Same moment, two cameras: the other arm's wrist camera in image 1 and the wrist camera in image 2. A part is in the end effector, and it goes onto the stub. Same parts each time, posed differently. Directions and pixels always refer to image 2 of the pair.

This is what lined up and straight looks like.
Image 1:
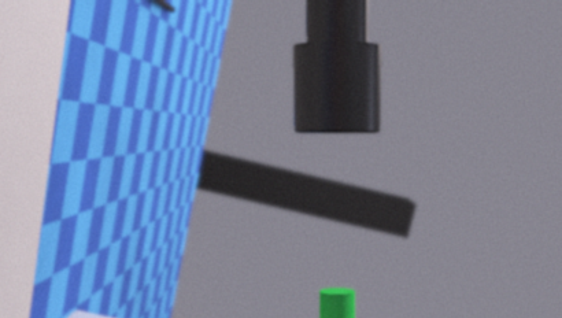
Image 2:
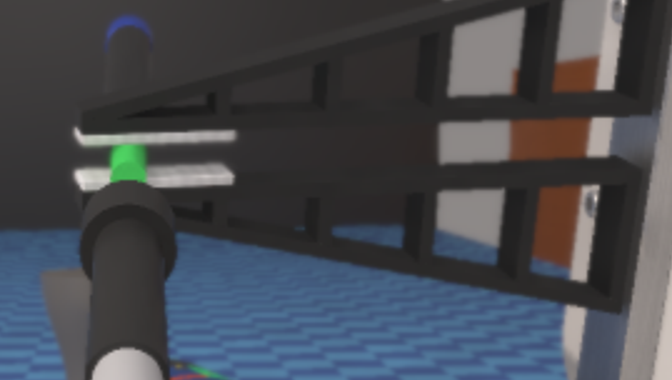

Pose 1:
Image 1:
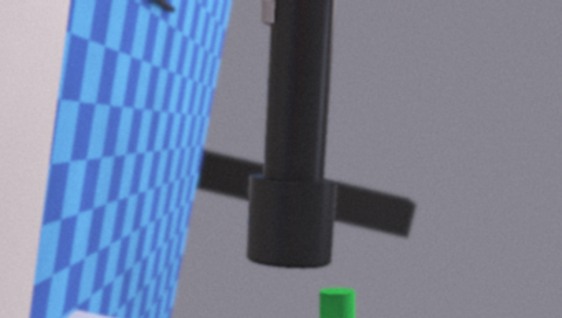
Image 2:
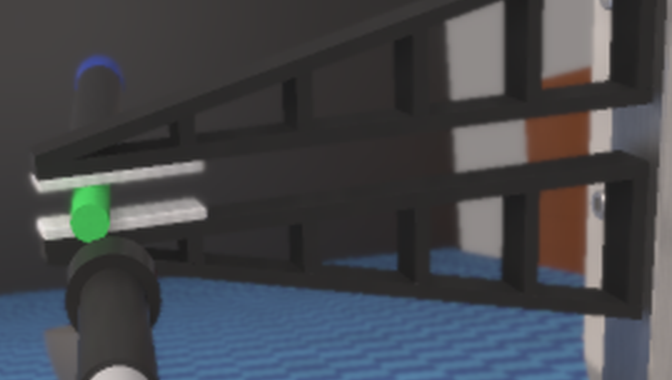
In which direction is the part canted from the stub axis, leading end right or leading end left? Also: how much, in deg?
0.8 degrees left

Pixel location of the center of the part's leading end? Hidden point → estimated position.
(112, 281)

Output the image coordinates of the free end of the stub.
(89, 223)

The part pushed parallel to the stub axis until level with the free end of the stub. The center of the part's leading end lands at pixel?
(112, 271)

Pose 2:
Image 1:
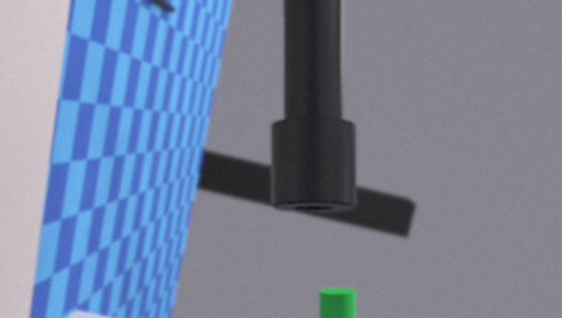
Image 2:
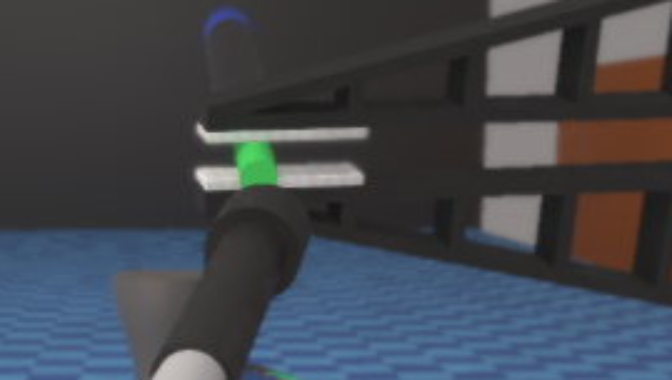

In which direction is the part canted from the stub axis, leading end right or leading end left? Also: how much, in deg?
10.8 degrees right

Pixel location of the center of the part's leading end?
(264, 228)

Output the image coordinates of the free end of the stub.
(258, 178)

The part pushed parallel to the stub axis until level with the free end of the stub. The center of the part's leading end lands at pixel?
(259, 202)

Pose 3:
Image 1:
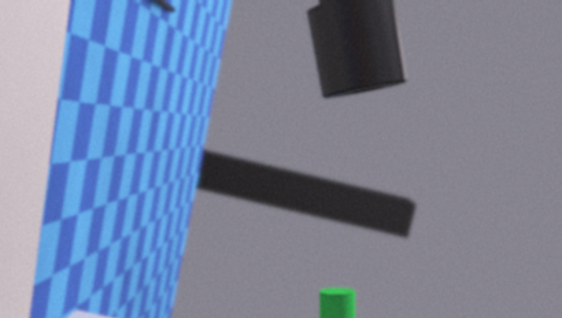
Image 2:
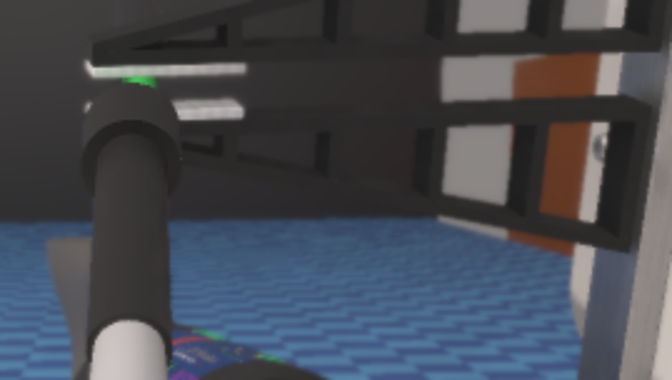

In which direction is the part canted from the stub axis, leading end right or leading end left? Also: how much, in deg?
0.3 degrees right

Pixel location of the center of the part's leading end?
(132, 127)

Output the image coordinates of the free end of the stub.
(139, 109)

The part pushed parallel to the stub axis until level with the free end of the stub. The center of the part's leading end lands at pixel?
(131, 82)
